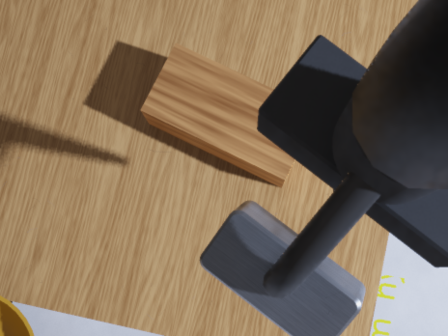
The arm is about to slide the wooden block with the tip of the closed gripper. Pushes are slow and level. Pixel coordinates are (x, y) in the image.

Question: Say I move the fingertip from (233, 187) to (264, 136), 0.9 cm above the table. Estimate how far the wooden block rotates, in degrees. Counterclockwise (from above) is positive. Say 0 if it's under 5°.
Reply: 26
